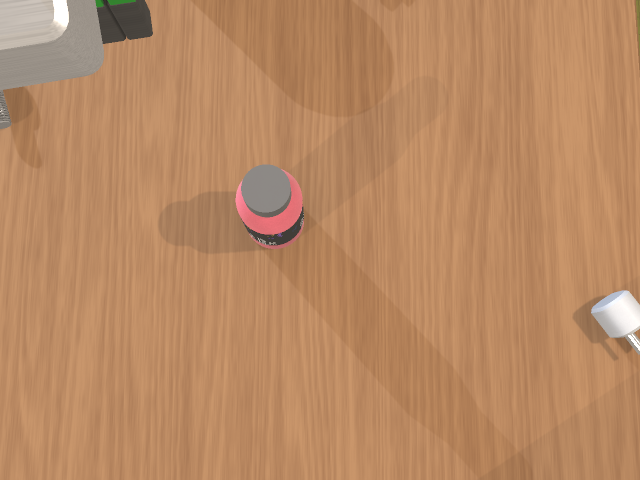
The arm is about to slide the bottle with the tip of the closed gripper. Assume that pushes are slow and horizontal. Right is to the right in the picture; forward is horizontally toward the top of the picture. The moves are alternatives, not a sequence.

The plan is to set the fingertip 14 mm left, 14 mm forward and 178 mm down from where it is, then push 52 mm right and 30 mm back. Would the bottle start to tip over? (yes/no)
yes

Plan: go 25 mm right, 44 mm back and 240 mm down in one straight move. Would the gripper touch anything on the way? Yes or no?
Yes

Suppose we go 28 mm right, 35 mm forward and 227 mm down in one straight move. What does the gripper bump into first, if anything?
Nothing
